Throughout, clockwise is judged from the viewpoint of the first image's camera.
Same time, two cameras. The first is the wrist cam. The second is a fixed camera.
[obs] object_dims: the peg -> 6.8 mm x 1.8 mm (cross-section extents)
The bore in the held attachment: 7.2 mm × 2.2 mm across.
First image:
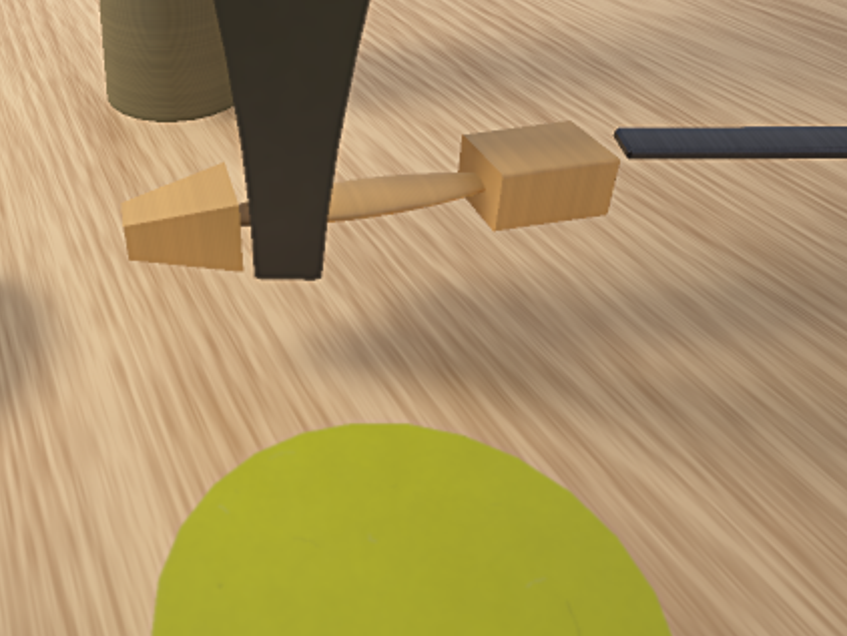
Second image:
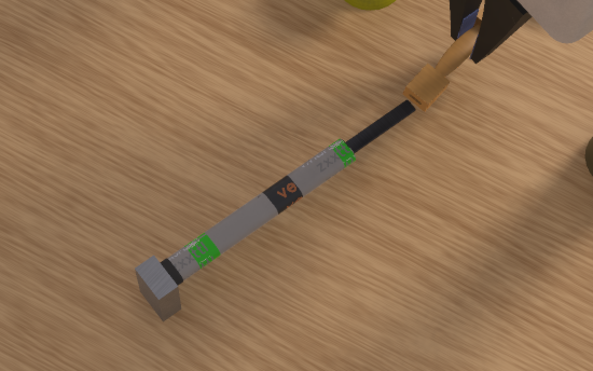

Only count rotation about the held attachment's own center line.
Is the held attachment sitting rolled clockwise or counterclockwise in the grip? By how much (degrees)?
counterclockwise, 4.7 degrees
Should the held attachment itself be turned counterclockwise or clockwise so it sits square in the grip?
clockwise
